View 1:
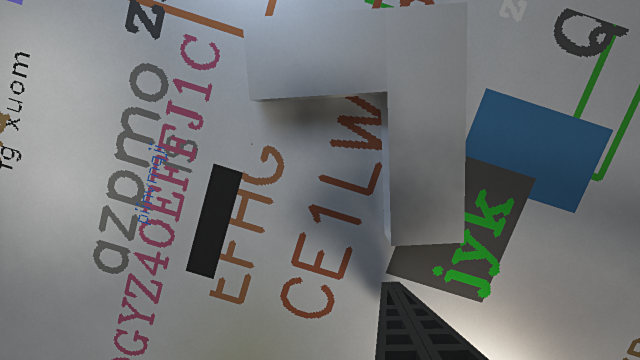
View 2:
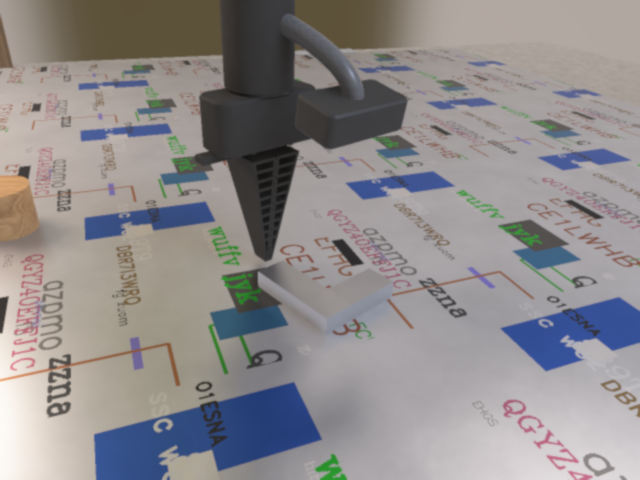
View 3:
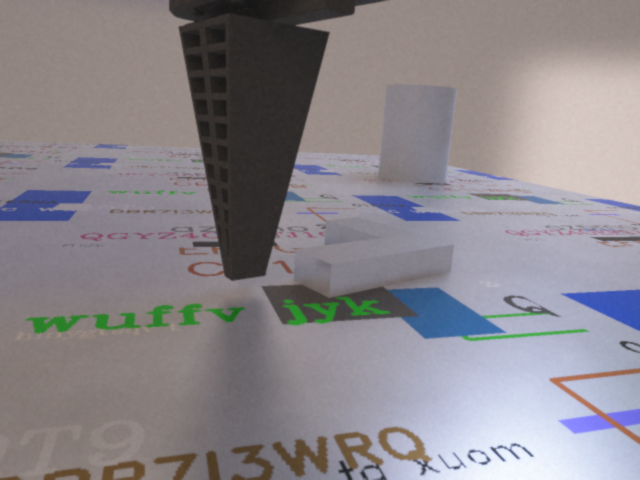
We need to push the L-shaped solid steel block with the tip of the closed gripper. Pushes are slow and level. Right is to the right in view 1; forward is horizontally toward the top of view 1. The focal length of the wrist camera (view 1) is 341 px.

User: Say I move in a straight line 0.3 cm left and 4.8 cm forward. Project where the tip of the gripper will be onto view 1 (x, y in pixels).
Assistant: (386, 180)

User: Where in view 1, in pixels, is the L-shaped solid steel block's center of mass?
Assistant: (383, 105)

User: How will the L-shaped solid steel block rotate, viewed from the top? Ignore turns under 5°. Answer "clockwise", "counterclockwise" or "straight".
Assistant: straight

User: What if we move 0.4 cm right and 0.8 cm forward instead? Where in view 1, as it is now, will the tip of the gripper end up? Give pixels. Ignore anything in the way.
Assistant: (401, 281)
